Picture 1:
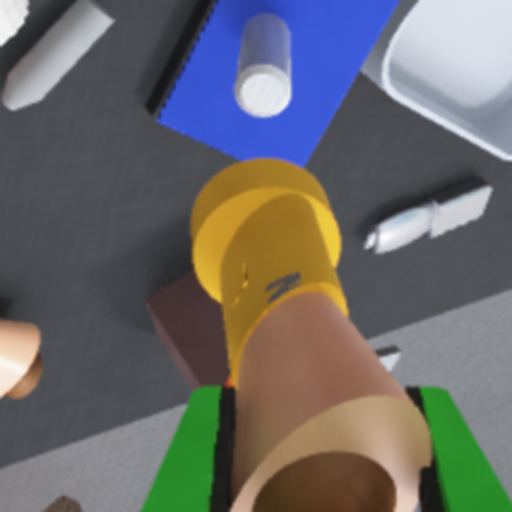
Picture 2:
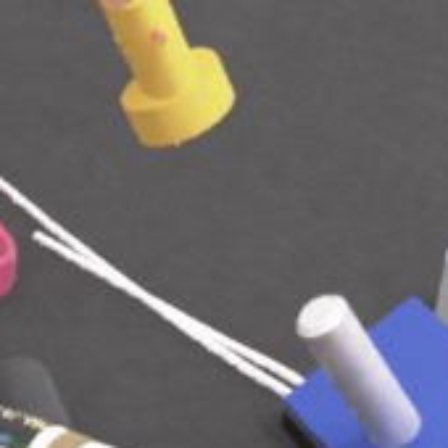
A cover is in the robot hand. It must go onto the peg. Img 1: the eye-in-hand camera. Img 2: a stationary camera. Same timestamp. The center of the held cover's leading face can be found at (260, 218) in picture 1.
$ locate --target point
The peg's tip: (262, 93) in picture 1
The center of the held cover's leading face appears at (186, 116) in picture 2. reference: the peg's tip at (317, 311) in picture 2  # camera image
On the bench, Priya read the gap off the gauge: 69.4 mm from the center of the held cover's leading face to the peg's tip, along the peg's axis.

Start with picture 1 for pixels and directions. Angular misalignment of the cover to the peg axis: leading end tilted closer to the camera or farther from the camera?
Closer

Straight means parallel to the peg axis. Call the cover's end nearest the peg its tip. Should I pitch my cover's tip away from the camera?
Yes.

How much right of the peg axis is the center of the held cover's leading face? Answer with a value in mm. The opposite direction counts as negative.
+1

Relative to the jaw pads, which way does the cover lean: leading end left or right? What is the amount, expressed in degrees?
8° left

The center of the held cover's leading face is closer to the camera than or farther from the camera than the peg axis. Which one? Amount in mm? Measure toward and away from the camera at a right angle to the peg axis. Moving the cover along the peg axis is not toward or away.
2 mm closer

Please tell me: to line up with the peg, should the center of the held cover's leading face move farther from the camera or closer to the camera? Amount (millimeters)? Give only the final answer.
2 mm farther
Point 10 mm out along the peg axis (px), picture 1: (261, 107)
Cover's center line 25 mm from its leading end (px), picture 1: (279, 302)
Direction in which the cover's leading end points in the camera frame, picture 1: [-0.15, -0.34, 0.93]
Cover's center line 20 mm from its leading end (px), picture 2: (153, 46)
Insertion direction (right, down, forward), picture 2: [0.53, 0.58, 0.61]
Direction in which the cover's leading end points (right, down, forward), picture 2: [0.42, 0.68, 0.60]
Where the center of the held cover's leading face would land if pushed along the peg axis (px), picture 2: (313, 308)
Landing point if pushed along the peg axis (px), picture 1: (266, 85)
